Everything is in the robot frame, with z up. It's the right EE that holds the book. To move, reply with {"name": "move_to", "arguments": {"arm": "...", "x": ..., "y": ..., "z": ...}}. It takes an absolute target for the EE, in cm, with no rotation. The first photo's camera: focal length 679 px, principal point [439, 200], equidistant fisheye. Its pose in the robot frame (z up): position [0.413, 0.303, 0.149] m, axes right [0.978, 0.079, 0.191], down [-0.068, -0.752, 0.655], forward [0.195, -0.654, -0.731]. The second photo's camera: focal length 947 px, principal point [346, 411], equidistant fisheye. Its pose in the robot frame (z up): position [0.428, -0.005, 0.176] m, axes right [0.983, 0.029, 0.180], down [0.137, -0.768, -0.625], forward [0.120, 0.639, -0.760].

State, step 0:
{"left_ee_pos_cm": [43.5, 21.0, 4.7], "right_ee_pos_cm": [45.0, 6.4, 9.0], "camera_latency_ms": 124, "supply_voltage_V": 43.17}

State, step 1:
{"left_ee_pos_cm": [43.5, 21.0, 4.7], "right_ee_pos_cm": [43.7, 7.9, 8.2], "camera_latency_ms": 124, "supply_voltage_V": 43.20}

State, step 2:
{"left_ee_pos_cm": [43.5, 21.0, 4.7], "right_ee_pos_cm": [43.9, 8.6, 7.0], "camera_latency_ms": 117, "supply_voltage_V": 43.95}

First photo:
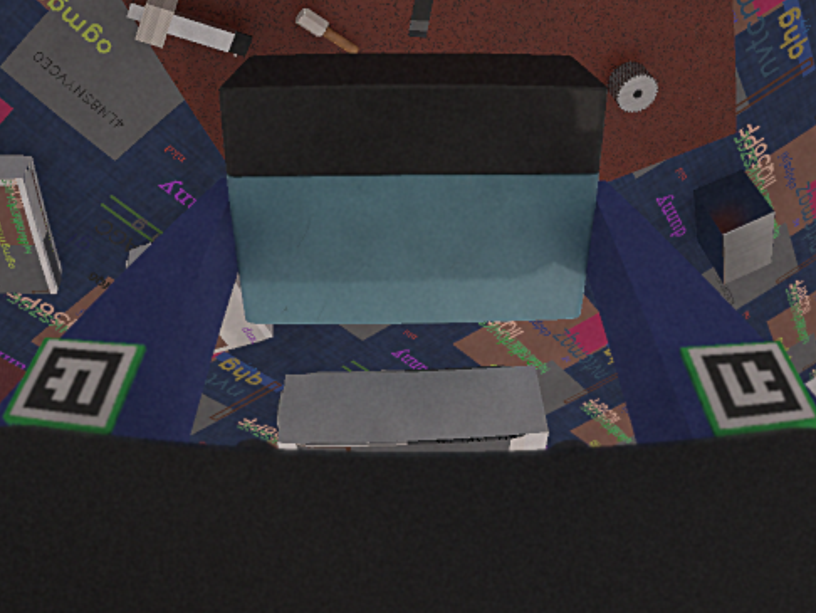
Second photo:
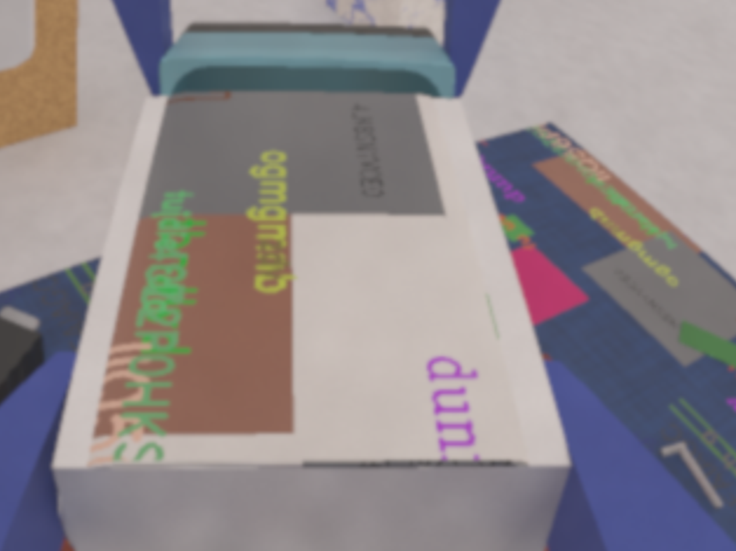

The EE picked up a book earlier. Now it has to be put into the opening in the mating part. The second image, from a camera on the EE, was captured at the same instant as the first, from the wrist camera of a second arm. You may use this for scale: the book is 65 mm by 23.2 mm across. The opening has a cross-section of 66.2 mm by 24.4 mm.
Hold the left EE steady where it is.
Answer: {"name": "move_to", "arguments": {"arm": "left", "x": 43.5, "y": 21.0, "z": 4.7}}
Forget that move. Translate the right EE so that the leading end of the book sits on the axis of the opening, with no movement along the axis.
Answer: {"name": "move_to", "arguments": {"arm": "right", "x": 44.0, "y": 8.5, "z": 6.7}}
